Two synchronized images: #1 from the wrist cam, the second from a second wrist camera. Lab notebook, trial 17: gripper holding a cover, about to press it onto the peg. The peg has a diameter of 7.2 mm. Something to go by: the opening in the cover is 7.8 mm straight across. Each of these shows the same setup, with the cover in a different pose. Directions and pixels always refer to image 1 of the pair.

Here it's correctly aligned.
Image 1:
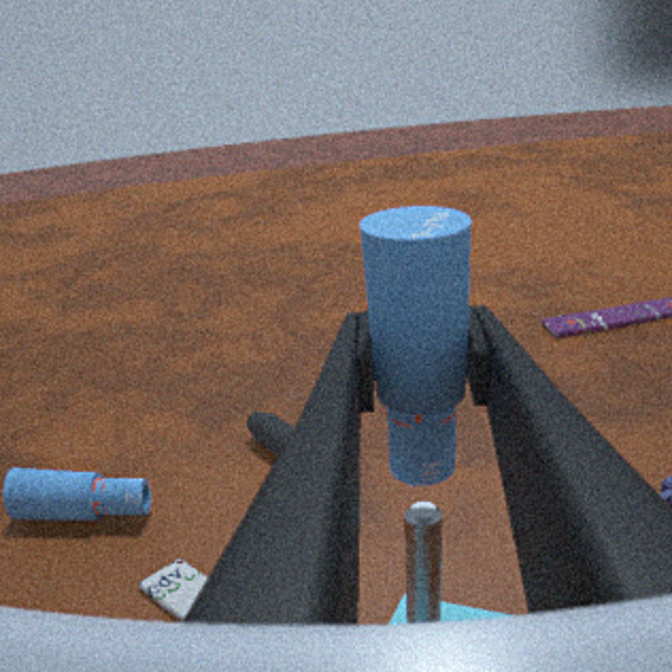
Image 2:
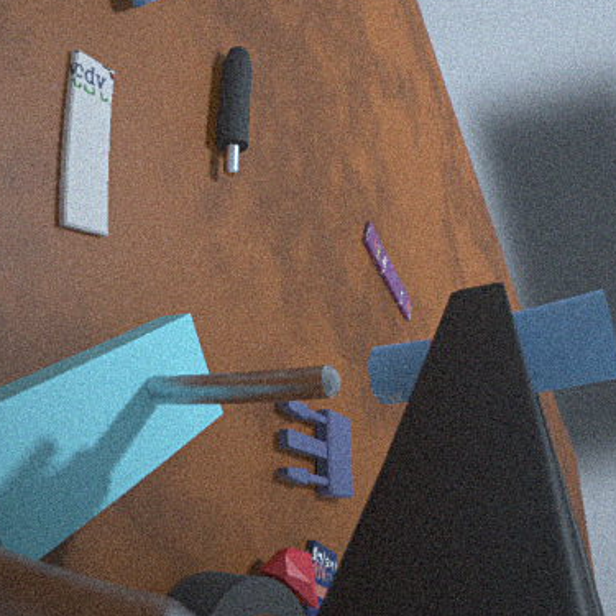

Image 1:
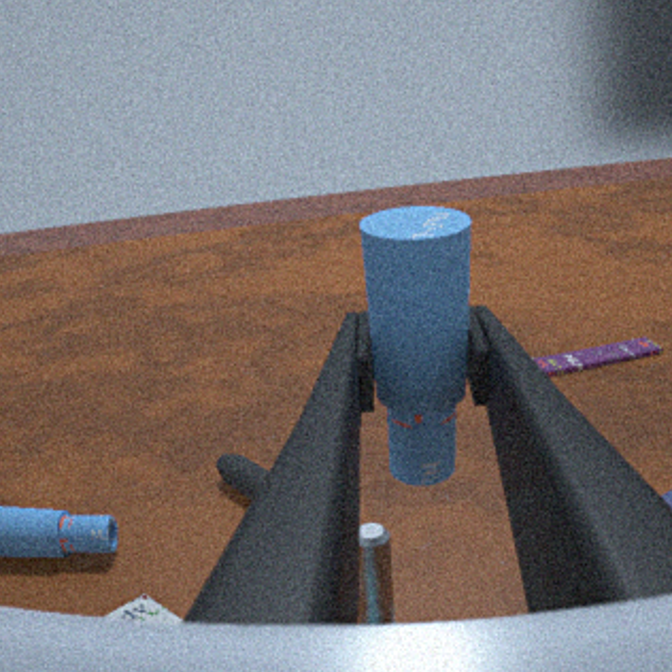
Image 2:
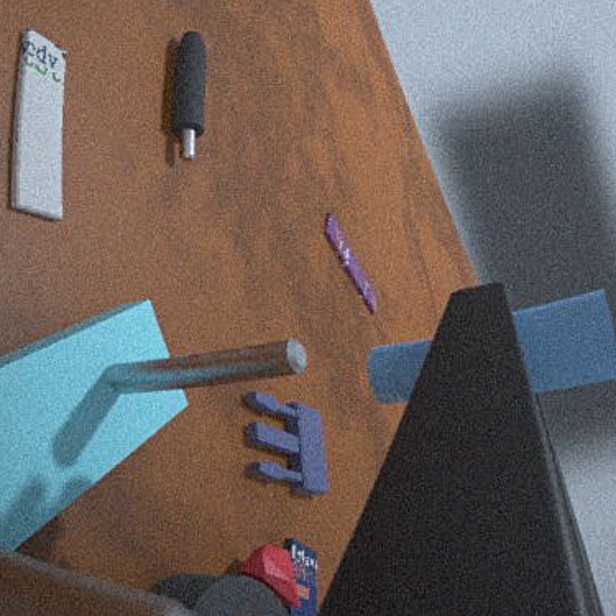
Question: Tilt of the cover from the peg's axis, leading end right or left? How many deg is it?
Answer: Left, 1°
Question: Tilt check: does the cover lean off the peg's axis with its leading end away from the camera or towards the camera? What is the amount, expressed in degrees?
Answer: Away, 5°
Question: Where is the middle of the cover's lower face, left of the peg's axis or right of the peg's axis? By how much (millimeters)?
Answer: Right, 10 mm
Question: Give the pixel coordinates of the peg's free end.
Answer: [370, 530]

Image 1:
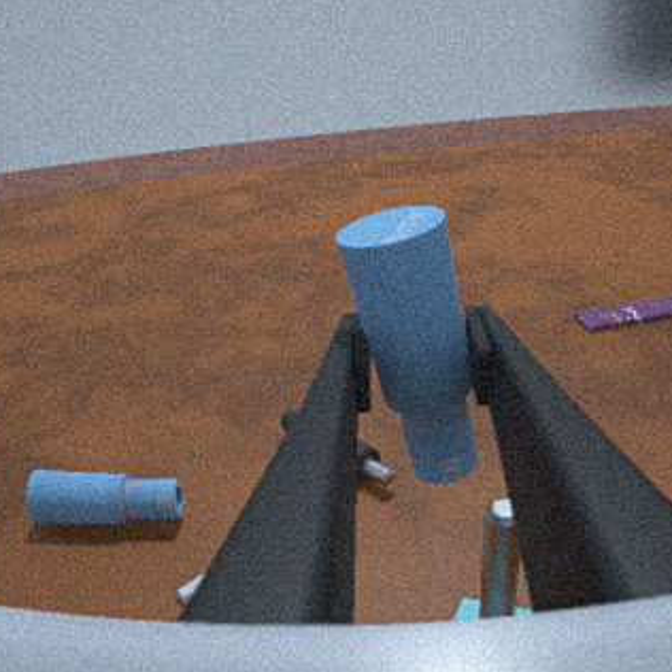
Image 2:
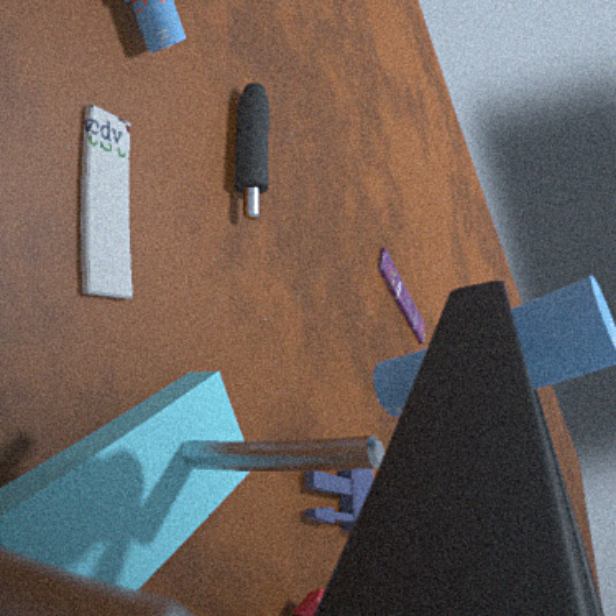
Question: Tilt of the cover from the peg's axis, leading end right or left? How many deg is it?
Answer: Right, 10°
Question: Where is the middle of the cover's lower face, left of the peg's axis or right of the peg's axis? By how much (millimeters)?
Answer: Left, 11 mm
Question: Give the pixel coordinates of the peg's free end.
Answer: [504, 508]

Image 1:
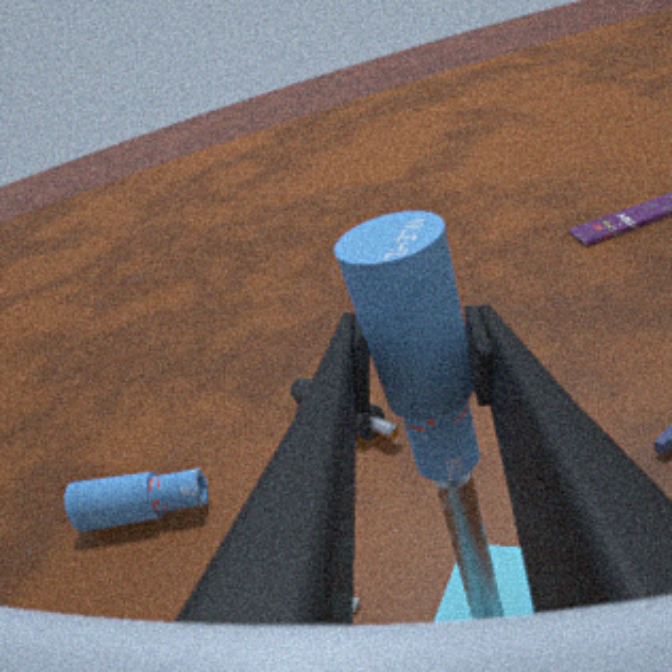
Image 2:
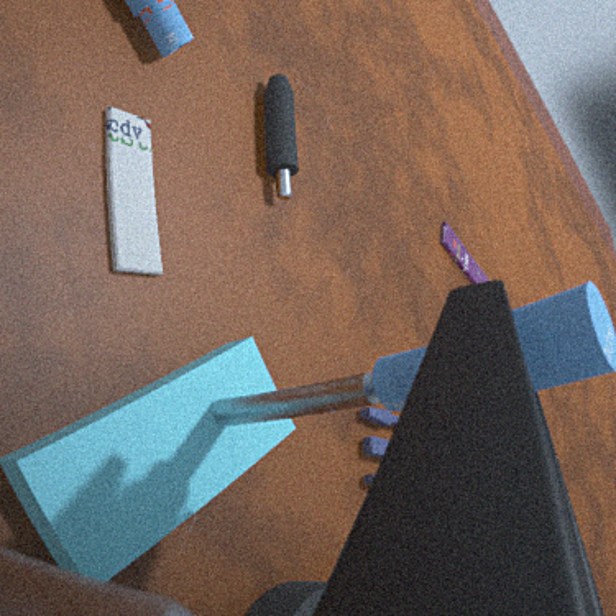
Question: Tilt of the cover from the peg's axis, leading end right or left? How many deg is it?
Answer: 0°
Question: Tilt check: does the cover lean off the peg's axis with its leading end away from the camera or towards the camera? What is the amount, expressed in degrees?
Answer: 0°
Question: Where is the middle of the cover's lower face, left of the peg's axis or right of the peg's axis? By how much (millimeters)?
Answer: 0 mm
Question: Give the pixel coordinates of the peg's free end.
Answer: [451, 470]

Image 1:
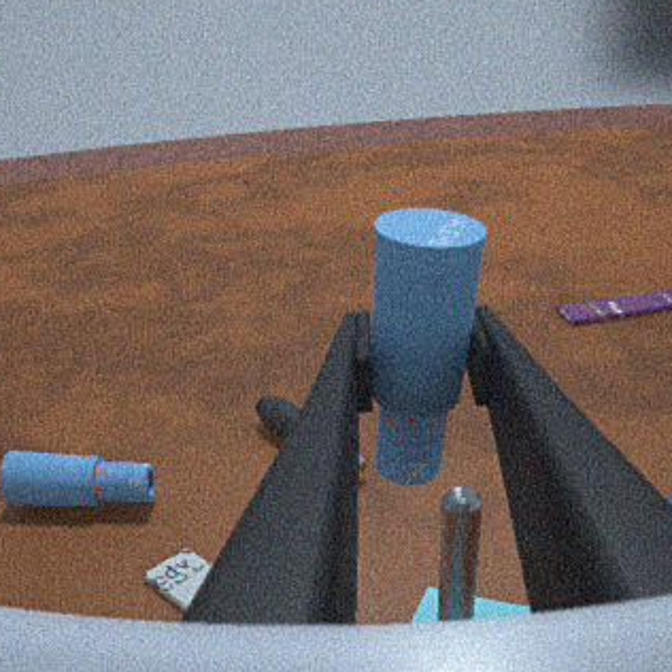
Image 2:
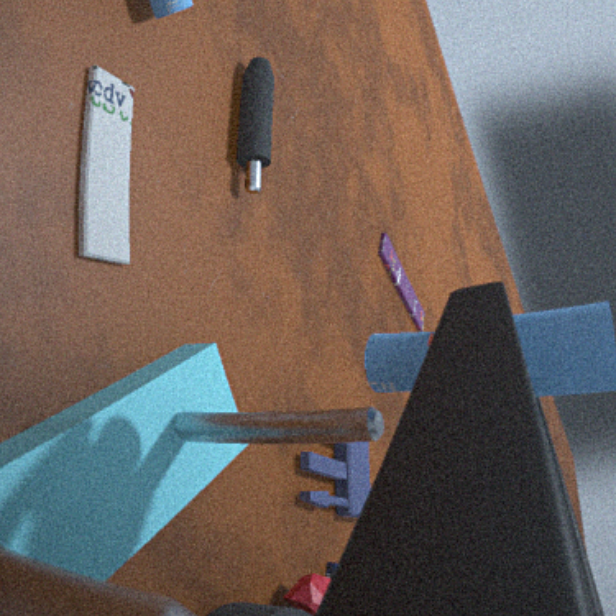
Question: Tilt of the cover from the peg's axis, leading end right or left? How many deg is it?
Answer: Left, 5°
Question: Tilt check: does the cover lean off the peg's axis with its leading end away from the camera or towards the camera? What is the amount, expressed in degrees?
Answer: Away, 2°
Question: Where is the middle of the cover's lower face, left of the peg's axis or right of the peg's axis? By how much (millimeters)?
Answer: Left, 10 mm
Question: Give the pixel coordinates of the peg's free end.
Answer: [462, 495]
